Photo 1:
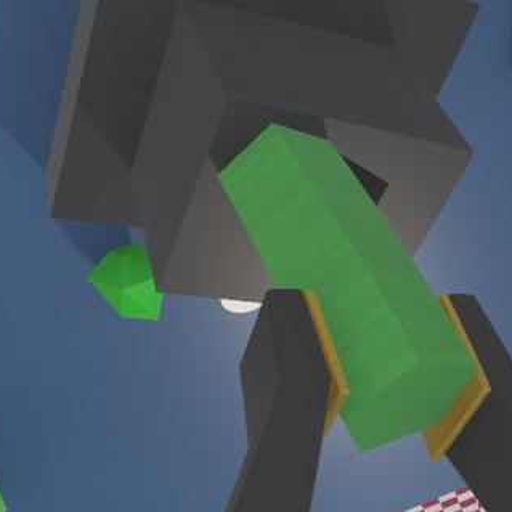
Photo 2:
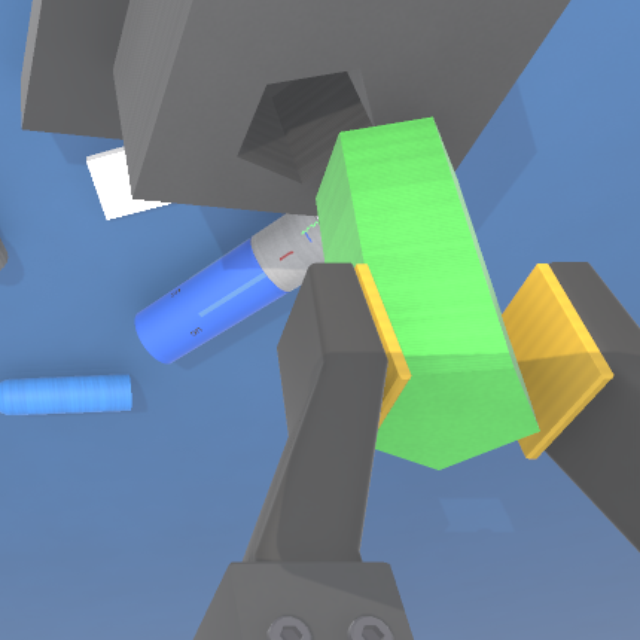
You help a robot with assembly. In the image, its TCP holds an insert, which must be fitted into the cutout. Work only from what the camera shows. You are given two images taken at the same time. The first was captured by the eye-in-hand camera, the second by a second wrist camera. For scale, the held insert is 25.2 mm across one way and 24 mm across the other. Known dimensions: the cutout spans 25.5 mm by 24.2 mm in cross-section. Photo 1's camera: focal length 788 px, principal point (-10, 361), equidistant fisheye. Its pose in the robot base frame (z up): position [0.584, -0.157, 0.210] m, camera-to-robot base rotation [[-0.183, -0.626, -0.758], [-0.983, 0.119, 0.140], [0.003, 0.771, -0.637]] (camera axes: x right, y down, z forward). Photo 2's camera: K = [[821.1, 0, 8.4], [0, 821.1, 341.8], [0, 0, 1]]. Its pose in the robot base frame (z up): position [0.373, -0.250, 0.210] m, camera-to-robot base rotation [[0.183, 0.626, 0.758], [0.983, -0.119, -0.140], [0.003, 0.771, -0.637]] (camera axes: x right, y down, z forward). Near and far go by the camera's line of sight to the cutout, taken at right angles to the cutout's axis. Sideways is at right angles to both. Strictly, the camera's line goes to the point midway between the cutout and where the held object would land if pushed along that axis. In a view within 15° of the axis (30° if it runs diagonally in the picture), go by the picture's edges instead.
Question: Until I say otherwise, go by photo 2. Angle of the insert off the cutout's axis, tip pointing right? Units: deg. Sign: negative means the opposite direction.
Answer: 7
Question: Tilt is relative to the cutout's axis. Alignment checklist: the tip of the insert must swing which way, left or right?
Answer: left
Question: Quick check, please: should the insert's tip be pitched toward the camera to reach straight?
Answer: Yes
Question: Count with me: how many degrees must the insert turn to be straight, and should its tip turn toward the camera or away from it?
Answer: 6 degrees, toward the camera.
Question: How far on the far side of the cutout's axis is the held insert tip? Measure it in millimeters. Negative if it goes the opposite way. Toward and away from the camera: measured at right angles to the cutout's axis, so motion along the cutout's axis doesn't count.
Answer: 16
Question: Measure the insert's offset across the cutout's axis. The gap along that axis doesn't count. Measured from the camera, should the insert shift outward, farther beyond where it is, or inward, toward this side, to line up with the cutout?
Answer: Inward
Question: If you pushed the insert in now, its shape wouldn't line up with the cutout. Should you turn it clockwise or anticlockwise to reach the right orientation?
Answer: Turn it clockwise.
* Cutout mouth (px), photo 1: (333, 203)
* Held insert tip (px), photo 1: (275, 172)
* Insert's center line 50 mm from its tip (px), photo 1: (387, 364)
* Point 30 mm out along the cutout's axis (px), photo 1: (378, 303)
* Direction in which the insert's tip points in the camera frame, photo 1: [-0.16, -0.78, 0.61]
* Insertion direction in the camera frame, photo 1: [0.00, -0.77, 0.64]
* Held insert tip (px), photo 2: (384, 172)
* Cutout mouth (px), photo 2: (307, 127)
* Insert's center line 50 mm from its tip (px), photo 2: (432, 373)
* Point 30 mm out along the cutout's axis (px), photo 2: (351, 240)
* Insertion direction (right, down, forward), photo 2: [0.00, -0.77, 0.64]
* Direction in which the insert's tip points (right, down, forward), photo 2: [0.15, -0.75, 0.65]
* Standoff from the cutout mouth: 2 mm
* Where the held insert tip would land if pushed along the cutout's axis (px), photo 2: (381, 165)
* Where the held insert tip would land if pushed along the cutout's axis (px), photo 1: (273, 166)
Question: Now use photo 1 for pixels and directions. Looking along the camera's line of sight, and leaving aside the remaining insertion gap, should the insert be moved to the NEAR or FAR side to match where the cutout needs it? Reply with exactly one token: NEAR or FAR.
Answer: FAR
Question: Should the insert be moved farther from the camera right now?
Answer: Yes
